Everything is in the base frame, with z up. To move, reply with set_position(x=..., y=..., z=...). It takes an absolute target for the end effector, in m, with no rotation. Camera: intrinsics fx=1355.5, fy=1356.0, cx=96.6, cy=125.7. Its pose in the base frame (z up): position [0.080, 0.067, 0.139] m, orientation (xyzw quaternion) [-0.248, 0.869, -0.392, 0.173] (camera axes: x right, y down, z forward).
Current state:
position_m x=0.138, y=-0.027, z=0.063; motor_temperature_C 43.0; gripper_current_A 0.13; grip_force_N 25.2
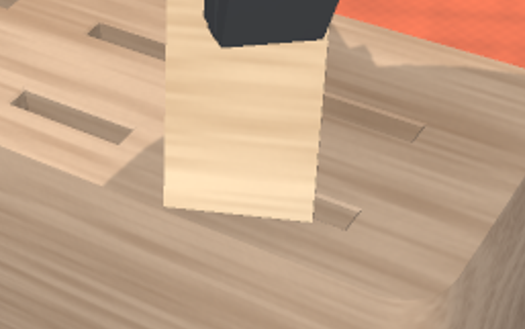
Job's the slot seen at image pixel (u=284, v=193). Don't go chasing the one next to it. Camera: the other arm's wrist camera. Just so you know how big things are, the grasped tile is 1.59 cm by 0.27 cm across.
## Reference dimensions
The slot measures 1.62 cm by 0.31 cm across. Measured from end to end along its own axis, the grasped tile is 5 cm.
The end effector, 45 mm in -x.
set_position(x=0.093, y=-0.027, z=0.063)
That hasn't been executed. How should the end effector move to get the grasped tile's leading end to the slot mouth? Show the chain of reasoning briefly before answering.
Now at x=0.138, y=-0.027, z=0.063
Move by x=-0.003, y=-0.005, z=-0.001
x: 0.138 - 0.003 = 0.135
y: -0.027 - 0.005 = -0.032
z: 0.063 - 0.001 = 0.062
Answer: set_position(x=0.135, y=-0.032, z=0.062)
